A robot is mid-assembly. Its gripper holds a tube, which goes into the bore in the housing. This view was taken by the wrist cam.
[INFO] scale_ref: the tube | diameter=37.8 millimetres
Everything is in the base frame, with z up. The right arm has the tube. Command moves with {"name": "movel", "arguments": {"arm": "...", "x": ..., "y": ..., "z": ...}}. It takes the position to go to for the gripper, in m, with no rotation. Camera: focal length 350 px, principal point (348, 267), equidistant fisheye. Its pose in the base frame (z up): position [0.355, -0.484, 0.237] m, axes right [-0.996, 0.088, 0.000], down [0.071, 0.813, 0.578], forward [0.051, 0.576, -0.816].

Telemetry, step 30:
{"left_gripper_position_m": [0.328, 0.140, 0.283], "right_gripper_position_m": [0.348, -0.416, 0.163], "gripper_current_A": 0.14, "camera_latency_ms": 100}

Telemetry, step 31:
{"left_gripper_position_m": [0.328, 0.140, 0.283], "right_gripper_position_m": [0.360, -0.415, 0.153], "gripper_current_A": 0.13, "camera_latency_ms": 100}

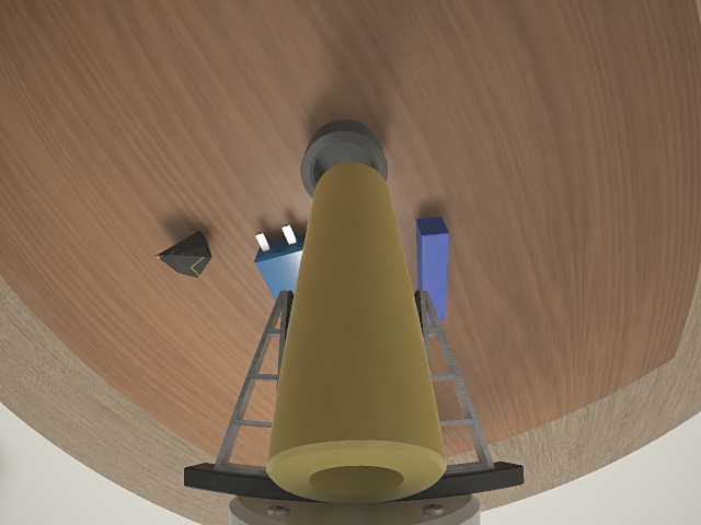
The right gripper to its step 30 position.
{"name": "movel", "arguments": {"arm": "right", "x": 0.348, "y": -0.416, "z": 0.163}}
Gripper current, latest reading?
0.13 A
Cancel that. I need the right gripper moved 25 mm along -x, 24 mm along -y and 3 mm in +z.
{"name": "movel", "arguments": {"arm": "right", "x": 0.335, "y": -0.439, "z": 0.156}}
